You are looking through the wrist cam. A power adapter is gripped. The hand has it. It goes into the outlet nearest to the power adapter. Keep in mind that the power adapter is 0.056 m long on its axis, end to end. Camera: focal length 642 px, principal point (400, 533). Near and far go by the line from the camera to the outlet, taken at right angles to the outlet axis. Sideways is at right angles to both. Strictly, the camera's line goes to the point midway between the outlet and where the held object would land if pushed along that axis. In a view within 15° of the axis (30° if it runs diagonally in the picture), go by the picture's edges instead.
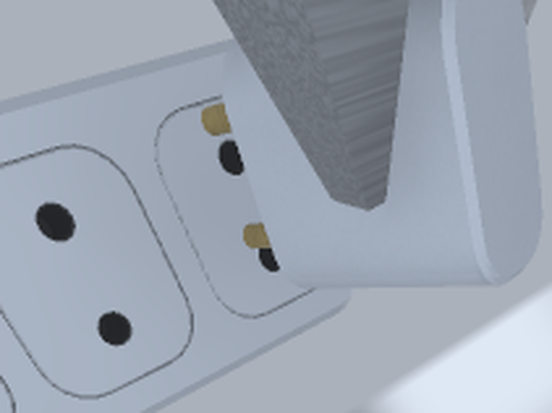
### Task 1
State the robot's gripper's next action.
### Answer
Tilt the power adapter's back end 5 deg toward the top of the picture and 12 deg toward the viewer, pivoting on its tip. Shift the power adapter 5.3 mm toward the bottom of the picture and 8.6 mm away from the viewer. Then push it straight in.

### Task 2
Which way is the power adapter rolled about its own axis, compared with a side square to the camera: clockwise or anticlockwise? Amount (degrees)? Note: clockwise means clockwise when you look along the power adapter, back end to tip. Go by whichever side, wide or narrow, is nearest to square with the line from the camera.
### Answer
8 deg anticlockwise
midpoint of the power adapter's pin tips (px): (231, 182)
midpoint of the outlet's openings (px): (253, 208)
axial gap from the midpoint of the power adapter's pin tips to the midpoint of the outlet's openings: 10.8 mm
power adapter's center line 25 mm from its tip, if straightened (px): (304, 157)
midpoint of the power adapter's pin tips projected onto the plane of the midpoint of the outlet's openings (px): (206, 190)
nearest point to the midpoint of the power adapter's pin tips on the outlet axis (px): (279, 201)
